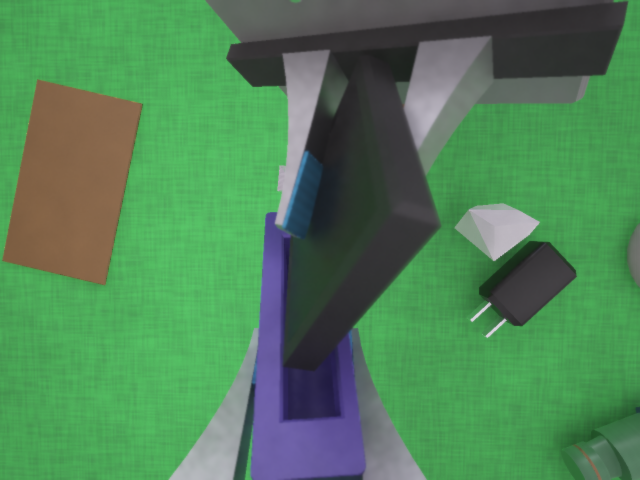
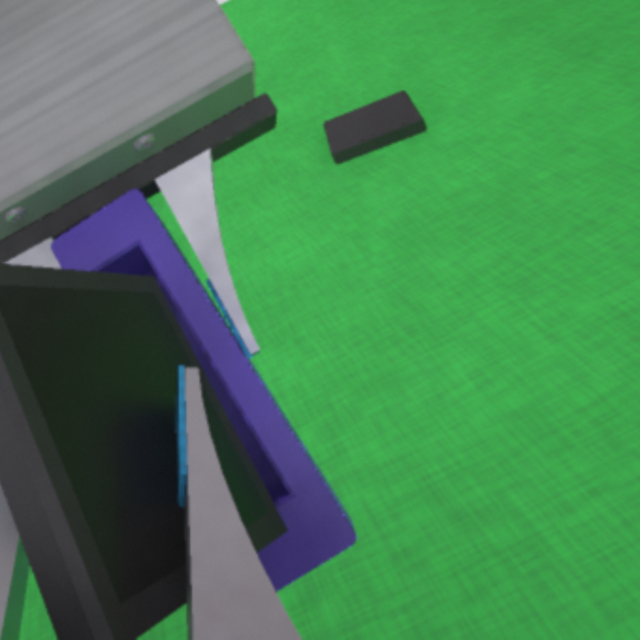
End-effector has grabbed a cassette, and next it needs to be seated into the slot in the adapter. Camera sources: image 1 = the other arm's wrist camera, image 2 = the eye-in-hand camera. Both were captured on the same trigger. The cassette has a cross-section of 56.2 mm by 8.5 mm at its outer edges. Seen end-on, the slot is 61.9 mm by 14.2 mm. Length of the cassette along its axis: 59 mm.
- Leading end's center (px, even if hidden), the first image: (299, 282)
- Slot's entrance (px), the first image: (307, 308)
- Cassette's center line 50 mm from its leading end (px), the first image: (373, 150)
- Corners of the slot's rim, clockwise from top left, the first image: (283, 236), (324, 234), (341, 415), (282, 419)
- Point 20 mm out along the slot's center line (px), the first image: (305, 266)
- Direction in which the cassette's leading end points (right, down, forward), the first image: [-0.36, 0.62, 0.69]
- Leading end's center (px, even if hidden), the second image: (203, 402)
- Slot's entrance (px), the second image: (179, 376)
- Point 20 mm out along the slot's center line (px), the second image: (159, 366)
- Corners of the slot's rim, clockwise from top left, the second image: (87, 276), (137, 243), (289, 494), (228, 532)
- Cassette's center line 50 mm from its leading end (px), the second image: (45, 437)
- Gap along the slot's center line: 3.1 mm
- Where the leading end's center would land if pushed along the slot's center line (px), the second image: (205, 403)
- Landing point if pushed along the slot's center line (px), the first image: (300, 288)
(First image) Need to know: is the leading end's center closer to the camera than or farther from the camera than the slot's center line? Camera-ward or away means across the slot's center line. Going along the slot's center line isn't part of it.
Farther
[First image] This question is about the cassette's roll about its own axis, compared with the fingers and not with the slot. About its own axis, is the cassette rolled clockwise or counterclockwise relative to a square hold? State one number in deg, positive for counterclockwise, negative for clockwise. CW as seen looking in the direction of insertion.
+33
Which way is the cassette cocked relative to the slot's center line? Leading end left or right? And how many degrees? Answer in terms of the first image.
Left, 20 degrees
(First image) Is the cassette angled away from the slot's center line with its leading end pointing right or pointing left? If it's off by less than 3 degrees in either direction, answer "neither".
Left
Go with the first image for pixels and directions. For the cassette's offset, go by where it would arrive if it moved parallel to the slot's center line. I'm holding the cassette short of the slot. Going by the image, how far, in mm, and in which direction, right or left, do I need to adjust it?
1.8 mm, right
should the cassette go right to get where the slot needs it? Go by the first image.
yes
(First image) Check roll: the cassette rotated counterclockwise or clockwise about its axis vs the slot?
Clockwise
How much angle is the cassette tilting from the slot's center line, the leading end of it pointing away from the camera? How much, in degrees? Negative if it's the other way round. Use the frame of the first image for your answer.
+2
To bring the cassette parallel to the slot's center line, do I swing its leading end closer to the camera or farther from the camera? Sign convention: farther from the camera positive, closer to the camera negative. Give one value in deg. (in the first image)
-2
